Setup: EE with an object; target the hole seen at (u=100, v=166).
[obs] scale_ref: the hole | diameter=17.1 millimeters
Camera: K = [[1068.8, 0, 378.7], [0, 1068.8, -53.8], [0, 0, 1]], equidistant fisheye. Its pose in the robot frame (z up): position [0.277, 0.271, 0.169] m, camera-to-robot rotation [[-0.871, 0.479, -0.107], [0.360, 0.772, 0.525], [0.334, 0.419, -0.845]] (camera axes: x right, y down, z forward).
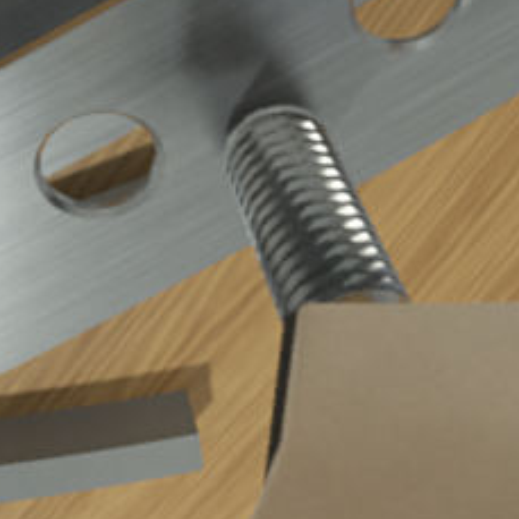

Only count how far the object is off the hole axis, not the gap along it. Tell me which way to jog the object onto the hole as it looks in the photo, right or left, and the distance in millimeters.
Left, 25 millimeters

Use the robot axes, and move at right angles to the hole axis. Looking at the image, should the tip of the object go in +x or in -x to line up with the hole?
+x

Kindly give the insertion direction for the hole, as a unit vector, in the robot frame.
[0.00, 0.00, -1.00]

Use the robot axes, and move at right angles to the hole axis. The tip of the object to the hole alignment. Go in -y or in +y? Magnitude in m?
-y, 0.010 m

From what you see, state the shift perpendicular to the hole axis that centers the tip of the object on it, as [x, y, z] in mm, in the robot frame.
[23.0, -10.2, 0.0]

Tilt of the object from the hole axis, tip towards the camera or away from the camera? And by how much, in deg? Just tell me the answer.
Towards, 4°

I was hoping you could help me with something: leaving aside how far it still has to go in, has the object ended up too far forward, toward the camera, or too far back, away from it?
back

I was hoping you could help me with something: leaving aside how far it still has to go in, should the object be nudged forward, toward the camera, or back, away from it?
forward

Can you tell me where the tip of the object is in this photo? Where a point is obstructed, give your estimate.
[274, 145]

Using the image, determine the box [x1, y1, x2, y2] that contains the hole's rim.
[41, 117, 158, 213]

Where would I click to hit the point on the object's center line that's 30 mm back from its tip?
[338, 295]

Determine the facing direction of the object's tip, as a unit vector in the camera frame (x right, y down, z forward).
[-0.34, -0.48, 0.81]

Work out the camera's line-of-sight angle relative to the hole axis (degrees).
37°

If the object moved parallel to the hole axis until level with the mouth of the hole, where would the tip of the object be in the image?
[270, 138]
